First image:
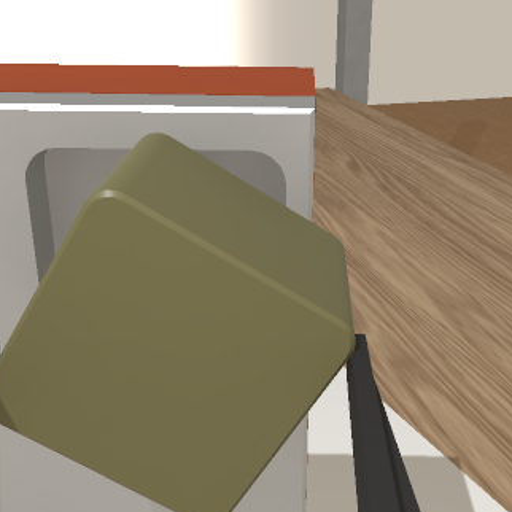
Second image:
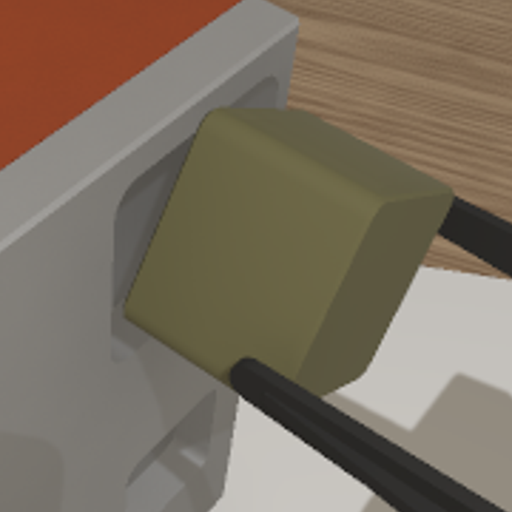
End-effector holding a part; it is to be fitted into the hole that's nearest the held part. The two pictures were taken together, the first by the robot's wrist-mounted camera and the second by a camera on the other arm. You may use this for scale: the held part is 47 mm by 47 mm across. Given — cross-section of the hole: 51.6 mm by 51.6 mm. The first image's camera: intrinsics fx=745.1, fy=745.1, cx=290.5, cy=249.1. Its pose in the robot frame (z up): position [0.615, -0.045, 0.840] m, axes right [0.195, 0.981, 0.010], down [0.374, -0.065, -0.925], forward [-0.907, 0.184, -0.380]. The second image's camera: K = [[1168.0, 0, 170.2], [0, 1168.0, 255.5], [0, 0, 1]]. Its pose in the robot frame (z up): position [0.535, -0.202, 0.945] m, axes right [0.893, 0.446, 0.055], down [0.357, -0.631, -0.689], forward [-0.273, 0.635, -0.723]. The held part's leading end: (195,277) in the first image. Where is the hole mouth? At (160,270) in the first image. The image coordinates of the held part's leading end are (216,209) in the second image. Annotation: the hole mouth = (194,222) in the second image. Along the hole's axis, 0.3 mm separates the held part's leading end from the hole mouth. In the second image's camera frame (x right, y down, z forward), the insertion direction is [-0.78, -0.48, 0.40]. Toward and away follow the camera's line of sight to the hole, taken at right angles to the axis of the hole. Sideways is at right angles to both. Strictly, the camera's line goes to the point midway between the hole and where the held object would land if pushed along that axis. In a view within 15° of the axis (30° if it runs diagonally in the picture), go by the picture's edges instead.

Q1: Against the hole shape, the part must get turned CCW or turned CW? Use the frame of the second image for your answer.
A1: CCW

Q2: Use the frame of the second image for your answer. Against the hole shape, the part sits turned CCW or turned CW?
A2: CW

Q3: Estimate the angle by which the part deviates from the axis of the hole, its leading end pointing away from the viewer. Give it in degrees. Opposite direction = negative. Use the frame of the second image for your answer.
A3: 0

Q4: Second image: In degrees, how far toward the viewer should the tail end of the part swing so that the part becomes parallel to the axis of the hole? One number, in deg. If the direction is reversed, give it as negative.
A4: 0

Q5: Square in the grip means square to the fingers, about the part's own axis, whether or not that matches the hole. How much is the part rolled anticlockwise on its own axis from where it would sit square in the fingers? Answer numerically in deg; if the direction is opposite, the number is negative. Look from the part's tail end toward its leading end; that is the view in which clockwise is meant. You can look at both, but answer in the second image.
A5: -32

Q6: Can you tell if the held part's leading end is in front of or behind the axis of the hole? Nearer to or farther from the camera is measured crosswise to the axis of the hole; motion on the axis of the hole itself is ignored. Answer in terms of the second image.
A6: Behind

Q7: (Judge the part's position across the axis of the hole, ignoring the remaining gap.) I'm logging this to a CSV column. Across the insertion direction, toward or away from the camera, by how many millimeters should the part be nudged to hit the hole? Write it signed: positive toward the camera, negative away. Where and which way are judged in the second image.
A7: 6
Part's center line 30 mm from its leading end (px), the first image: (170,350)
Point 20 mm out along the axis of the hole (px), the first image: (141,315)
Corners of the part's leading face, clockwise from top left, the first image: (151,128), (348,247), (234,406), (49,307)
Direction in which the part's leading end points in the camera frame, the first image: [0.02, -0.37, 0.93]
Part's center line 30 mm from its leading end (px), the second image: (336,279)
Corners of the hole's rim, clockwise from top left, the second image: (114,195), (282,64), (254,242), (109,374)
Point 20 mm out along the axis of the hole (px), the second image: (273,269)
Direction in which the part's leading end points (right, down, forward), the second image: [-0.78, -0.48, 0.41]
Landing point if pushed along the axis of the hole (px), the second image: (215,208)
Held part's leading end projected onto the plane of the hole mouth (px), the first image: (196,277)
